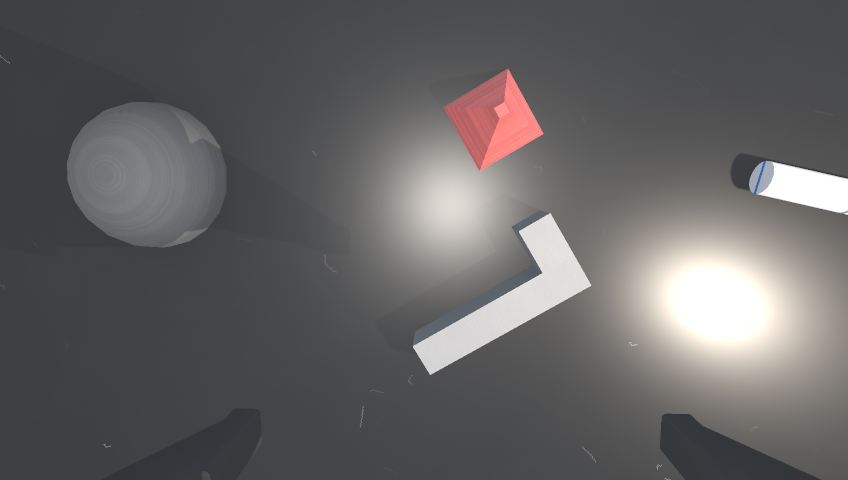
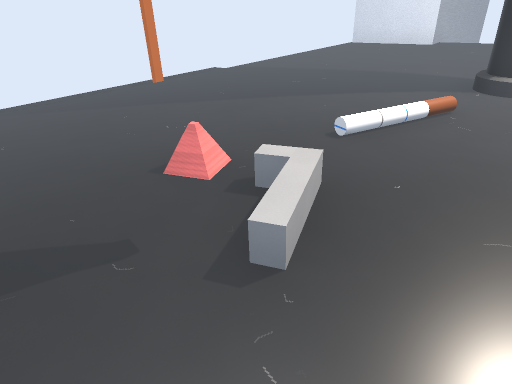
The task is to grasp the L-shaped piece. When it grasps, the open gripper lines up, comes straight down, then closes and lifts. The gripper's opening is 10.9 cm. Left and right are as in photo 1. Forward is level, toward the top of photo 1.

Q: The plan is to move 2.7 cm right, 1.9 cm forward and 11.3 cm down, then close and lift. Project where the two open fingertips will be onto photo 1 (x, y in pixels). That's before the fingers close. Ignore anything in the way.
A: (397, 277) and (613, 277)

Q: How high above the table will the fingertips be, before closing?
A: 0.3 cm

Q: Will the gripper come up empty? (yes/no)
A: no

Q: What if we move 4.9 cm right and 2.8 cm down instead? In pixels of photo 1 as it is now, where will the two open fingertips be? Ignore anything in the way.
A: (437, 385) and (771, 388)

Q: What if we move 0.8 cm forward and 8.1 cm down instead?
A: (330, 315) and (575, 316)

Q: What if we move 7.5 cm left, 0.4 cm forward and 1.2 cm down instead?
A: (36, 388) and (386, 392)

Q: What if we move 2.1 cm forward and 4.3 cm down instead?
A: (304, 310) and (607, 311)
